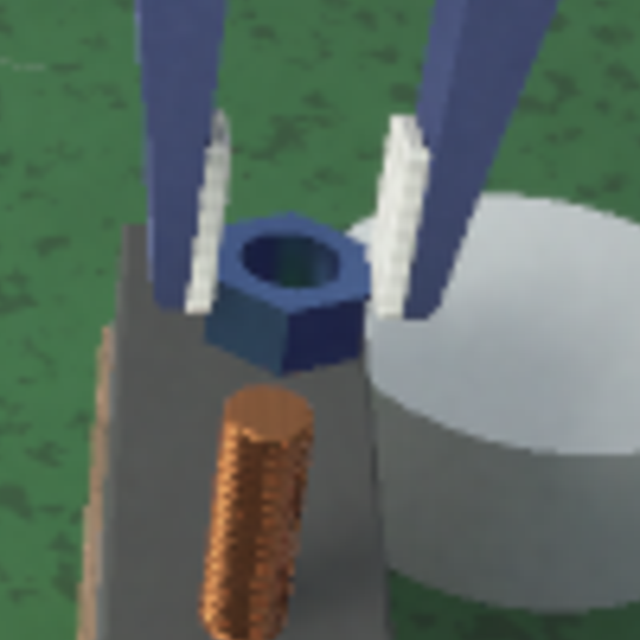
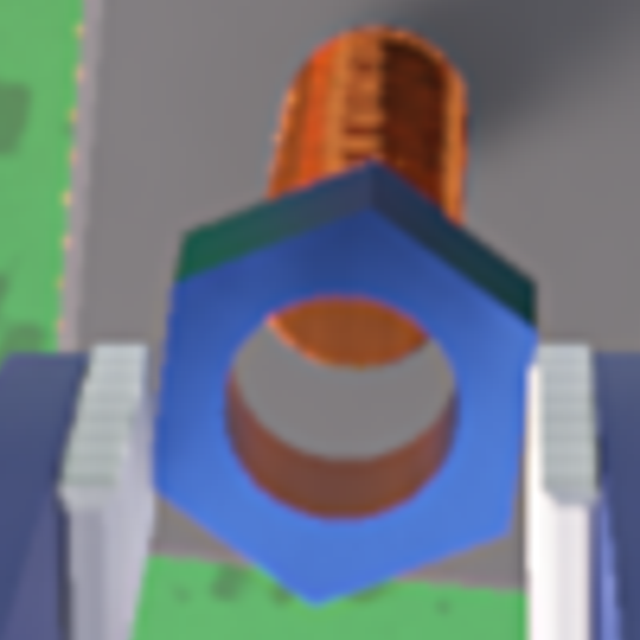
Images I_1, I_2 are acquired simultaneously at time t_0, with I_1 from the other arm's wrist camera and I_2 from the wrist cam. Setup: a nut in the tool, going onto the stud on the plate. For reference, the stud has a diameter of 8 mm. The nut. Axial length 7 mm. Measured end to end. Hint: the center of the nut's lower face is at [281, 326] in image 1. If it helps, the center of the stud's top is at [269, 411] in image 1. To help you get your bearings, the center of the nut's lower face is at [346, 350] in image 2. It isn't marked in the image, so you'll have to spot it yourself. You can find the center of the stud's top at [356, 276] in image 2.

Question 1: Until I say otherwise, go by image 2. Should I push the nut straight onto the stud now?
Yes. It's lined up and straight, so push it straight on.
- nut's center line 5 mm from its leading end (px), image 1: [288, 278]
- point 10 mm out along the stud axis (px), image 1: [282, 317]
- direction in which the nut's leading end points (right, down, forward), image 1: [-0.03, 0.84, 0.54]
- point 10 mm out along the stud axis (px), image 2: [345, 356]
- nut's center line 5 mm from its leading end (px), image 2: [342, 393]
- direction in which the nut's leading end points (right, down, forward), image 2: [0.00, -0.31, 0.95]
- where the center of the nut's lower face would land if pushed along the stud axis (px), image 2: [355, 278]
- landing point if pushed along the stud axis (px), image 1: [269, 411]
